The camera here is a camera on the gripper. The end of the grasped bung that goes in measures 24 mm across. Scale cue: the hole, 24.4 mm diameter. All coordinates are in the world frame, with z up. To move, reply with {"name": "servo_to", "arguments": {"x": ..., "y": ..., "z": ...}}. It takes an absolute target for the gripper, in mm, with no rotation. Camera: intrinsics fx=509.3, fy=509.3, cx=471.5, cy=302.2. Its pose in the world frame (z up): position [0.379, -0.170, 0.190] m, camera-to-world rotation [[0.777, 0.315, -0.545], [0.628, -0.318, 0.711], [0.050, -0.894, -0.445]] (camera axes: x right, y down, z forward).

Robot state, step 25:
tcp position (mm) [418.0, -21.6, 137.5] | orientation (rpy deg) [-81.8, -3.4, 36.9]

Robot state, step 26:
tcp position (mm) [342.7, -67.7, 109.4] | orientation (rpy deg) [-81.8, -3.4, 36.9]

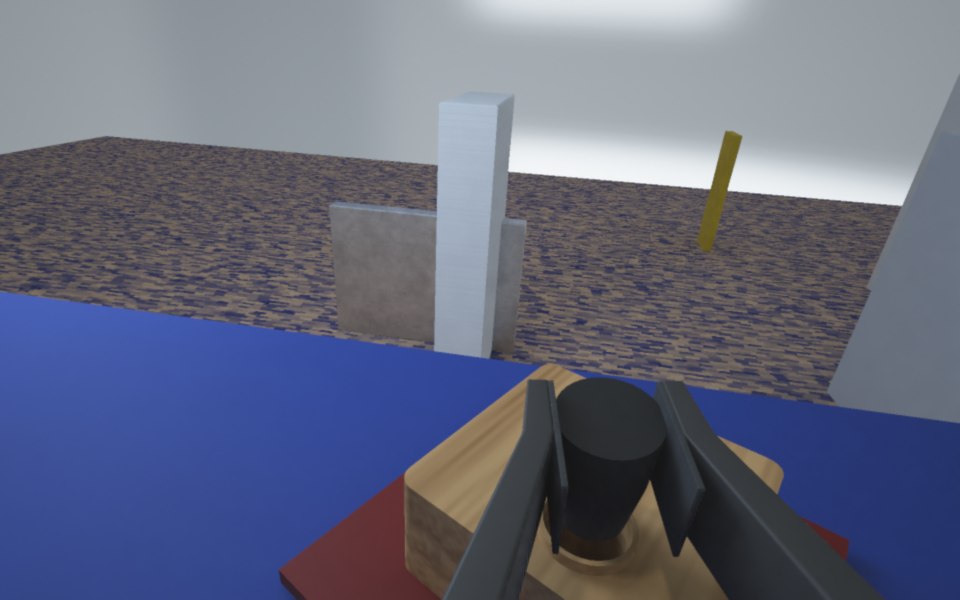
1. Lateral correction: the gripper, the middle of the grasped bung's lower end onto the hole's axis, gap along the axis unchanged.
{"name": "servo_to", "arguments": {"x": 342.8, "y": -68.6, "z": 109.4}}
